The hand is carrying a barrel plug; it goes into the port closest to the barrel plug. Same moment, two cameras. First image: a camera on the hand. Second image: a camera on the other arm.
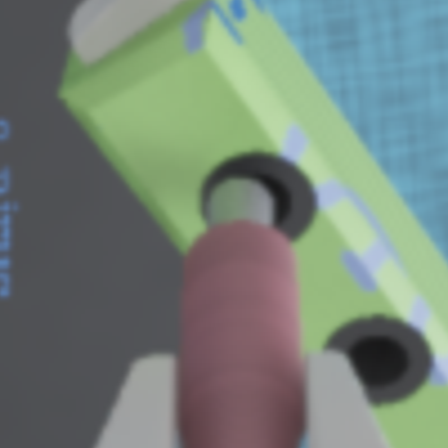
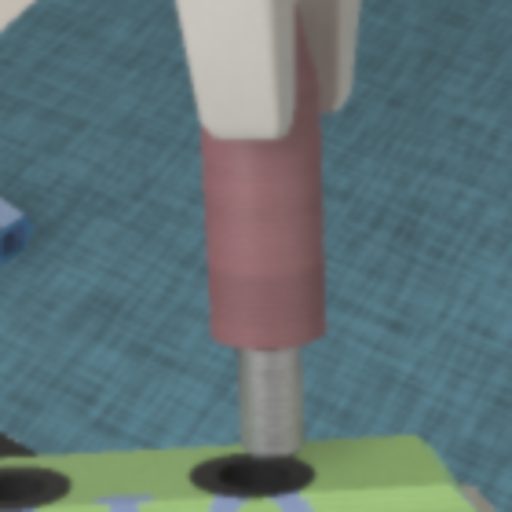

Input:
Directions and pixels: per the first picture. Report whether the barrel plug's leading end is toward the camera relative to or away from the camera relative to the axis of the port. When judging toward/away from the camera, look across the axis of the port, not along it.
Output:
toward

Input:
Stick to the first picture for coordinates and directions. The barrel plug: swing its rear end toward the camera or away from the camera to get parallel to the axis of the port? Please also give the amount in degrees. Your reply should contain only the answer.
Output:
away, 1 degree
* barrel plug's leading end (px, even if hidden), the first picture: (240, 199)
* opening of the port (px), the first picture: (258, 202)
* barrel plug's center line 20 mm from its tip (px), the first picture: (241, 331)
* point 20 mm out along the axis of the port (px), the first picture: (250, 334)
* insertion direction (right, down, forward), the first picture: [0.02, -0.47, 0.88]
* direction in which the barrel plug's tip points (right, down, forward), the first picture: [-0.02, -0.47, 0.88]
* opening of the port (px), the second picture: (252, 475)
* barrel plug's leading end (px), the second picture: (273, 452)
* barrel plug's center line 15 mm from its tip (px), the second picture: (266, 285)
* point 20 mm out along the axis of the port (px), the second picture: (245, 248)
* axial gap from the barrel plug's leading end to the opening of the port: 2 mm
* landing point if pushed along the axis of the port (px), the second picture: (273, 471)
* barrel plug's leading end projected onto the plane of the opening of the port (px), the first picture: (240, 189)
